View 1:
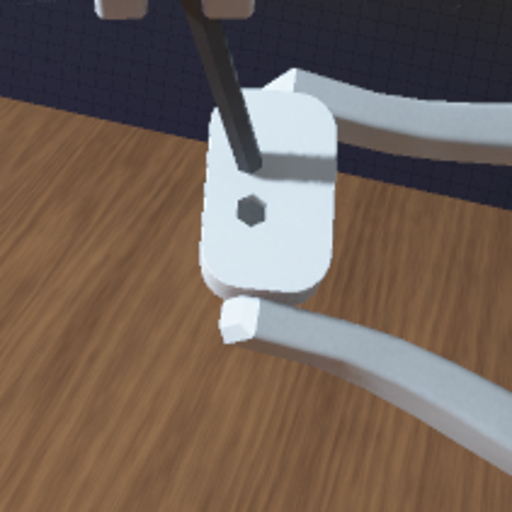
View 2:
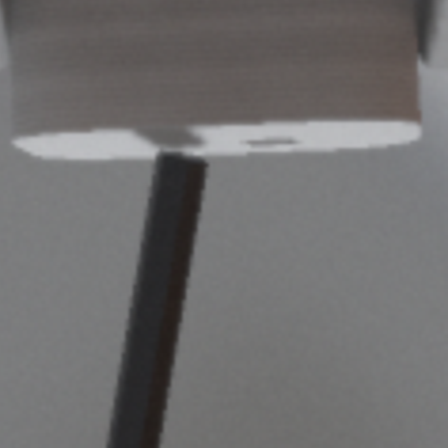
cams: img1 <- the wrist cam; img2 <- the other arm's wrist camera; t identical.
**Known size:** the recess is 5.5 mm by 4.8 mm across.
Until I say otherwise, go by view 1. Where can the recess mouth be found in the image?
x=251, y=210

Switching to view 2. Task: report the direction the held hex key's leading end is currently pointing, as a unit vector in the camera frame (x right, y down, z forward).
[0.17, -0.98, -0.06]

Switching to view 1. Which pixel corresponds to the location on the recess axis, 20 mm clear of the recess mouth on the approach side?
x=257, y=181

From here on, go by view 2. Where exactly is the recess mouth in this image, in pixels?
x=271, y=142

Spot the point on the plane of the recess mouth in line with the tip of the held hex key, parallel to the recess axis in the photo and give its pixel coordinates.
x=182, y=147

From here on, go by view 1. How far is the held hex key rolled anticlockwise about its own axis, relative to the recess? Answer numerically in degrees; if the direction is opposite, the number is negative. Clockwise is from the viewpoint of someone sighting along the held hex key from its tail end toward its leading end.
9.2

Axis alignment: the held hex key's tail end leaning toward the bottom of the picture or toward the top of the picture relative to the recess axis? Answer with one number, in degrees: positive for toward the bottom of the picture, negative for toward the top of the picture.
-13.9

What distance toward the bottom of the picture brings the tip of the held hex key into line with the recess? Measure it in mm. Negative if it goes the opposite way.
8

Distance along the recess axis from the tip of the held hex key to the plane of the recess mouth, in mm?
1 mm

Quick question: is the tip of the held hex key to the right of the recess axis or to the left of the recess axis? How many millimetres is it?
0 mm

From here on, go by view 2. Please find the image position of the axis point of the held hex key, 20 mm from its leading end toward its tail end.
x=142, y=389

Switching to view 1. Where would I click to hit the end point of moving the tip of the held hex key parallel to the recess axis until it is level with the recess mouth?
x=249, y=164

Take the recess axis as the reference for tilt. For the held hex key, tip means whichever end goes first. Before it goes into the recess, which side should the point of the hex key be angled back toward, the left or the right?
It should be angled back toward the left.

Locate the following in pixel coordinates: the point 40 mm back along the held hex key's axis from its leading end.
x=206, y=27

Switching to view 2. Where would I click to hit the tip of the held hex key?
x=182, y=155

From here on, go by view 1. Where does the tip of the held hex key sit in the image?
x=249, y=163

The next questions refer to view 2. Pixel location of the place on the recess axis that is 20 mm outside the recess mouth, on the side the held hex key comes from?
x=280, y=388
